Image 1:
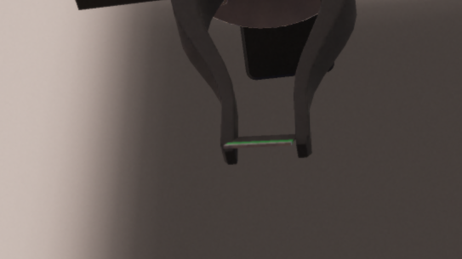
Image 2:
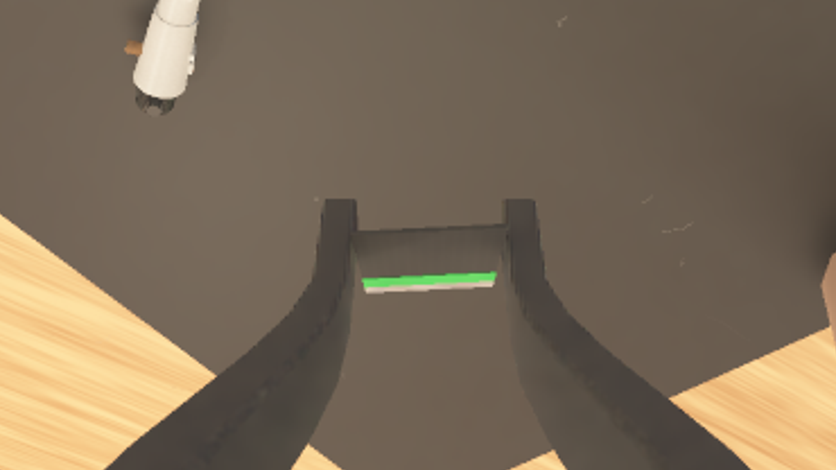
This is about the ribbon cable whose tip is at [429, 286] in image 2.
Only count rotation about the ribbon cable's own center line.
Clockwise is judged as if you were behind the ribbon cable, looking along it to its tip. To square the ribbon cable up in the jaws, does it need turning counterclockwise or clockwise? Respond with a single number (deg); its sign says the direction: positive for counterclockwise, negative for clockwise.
-3

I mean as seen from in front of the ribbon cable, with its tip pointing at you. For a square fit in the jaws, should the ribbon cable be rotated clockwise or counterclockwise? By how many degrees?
counterclockwise, 3 deg
